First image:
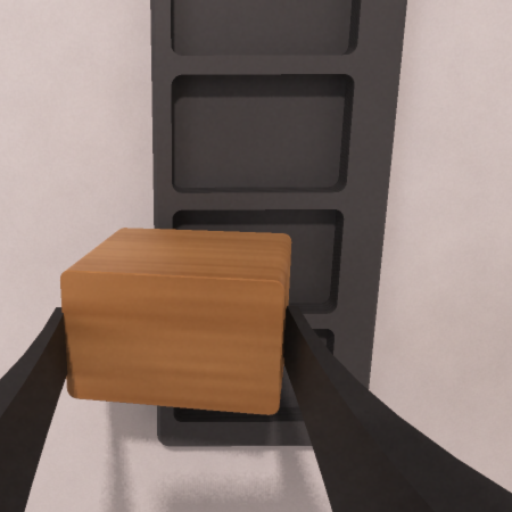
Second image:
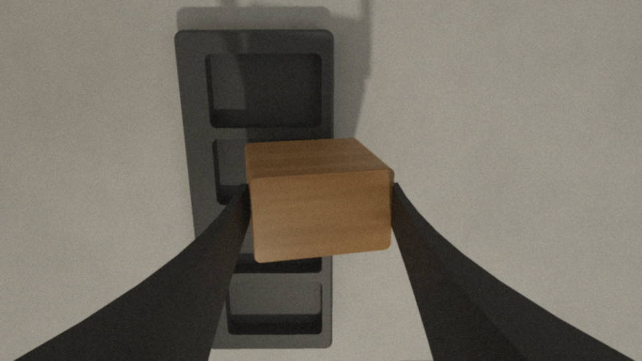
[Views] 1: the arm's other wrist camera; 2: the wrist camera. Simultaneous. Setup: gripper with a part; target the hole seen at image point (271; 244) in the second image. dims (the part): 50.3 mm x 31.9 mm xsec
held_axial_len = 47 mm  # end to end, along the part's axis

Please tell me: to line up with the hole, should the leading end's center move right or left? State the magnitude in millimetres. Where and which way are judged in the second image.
Left, 8.9 mm
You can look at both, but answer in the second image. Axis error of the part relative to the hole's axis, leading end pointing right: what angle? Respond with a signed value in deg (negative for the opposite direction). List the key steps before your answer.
Leading end at [303, 174]
30 mm back along its center line: [315, 198]
If it were straight, that would be at [300, 198]
The difference has a component of 14.9 px right
At about 2.59 px/mm, that's 14.9 / 2.59 = 5.8 mm
Its tail end leans asin(5.8 / 30) = 11° that way, so its leading end points left
Answer: -11
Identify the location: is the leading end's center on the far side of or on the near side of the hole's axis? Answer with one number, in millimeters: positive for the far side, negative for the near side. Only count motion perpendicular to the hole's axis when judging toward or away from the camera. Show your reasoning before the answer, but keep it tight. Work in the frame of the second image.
Leading end at [303, 174], hole at [271, 244]
Gap along the axis ≈ 12.3 mm
Pushed straight in, it lands at [303, 166]
Its miss has a component of 82.1 px to the near side
Scale that way ≈ 1.88 px/mm
Offset = 82.1 / 1.88 = 43.7 mm
Answer: -43.7
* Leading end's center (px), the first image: [201, 284]
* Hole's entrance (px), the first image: [261, 135]
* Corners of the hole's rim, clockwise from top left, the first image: [171, 74], [355, 73], [346, 192], [171, 193]
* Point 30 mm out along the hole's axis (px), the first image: [275, 146]
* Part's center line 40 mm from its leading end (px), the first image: [175, 332]
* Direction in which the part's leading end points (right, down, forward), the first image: [0.19, -0.31, 0.93]
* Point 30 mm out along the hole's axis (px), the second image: [264, 275]
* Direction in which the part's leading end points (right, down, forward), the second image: [-0.20, -0.32, 0.93]
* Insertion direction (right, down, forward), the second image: [0.00, -0.32, 0.95]
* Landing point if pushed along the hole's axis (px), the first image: [200, 272]
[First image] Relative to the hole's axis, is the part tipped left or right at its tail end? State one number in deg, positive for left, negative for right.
+11
